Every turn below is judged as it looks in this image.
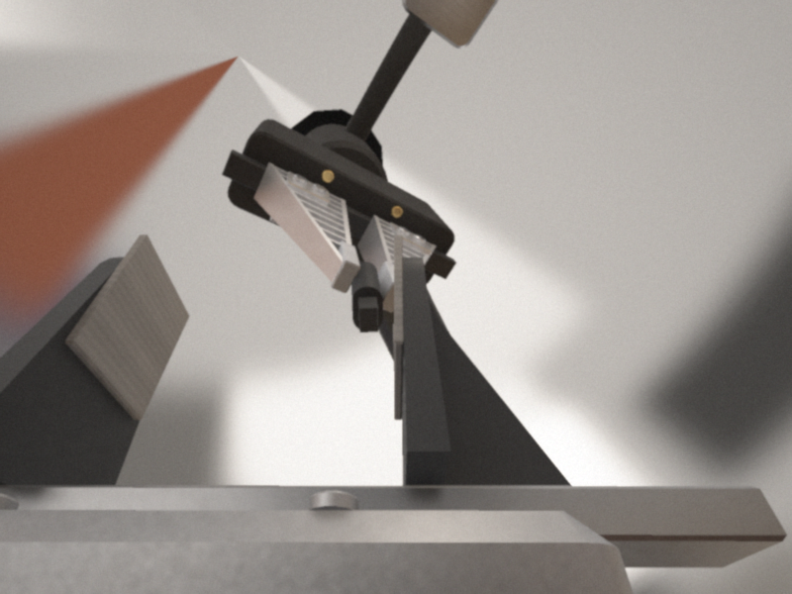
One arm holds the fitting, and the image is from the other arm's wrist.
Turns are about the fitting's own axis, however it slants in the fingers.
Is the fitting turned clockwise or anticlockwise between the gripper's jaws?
anticlockwise

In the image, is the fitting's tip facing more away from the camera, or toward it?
toward
